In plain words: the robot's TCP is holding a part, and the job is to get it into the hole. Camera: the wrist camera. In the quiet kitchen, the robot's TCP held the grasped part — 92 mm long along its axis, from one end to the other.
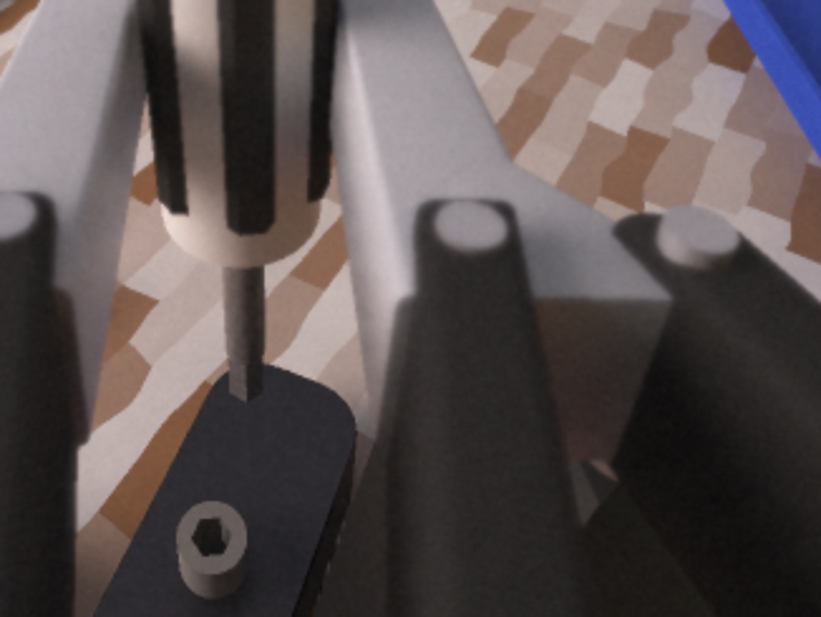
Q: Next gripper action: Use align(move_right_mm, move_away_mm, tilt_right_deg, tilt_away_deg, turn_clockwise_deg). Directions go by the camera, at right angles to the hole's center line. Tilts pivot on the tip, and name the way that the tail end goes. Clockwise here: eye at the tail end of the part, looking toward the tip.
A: align(-6.7, -13.8, 0, 0, 24)

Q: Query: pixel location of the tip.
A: (246,385)

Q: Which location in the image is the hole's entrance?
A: (211,536)

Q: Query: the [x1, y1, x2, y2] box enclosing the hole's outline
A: [192, 517, 231, 556]

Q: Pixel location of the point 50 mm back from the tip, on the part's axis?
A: (239,152)

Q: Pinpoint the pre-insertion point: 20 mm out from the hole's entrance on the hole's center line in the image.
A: (206,468)

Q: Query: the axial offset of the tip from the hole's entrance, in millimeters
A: 18 mm

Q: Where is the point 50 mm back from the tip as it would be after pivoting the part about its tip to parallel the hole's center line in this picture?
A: (239,151)

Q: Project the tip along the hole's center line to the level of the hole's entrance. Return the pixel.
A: (248,449)
